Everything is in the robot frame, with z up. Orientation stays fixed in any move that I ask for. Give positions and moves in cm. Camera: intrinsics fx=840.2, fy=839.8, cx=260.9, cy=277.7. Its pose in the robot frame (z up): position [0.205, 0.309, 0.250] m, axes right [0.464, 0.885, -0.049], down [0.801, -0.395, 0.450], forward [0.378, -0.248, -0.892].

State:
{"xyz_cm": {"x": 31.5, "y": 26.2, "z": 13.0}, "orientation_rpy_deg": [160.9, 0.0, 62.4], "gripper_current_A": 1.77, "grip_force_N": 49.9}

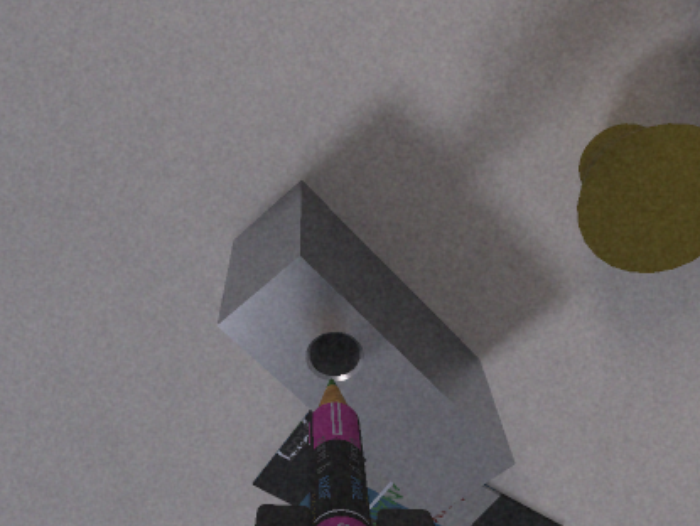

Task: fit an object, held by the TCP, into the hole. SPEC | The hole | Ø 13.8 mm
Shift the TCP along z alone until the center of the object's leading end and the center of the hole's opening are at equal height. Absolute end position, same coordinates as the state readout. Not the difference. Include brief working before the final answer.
Now at {"x": 31.5, "y": 26.2, "z": 13.0}
Move by {"x": 0.0, "y": 0.0, "z": -0.2}
x: 31.5 + 0.0 = 31.5
y: 26.2 + 0.0 = 26.2
z: 13.0 - 0.2 = 12.8
Answer: {"x": 31.5, "y": 26.2, "z": 12.8}
